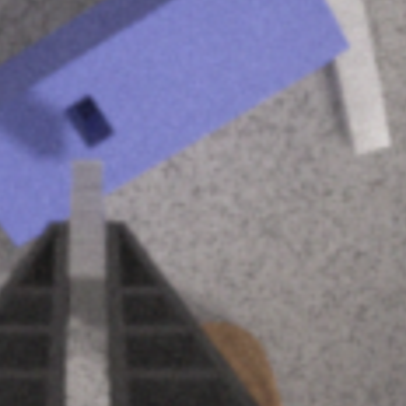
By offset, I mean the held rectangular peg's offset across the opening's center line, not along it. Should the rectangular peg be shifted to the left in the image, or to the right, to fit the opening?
It should be shifted to the right.
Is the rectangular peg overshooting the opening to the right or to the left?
left
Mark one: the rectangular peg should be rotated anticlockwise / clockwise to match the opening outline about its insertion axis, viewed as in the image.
anticlockwise
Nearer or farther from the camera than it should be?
farther
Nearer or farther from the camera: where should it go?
nearer
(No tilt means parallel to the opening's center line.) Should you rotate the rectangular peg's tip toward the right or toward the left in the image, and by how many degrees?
Toward the left, 3°
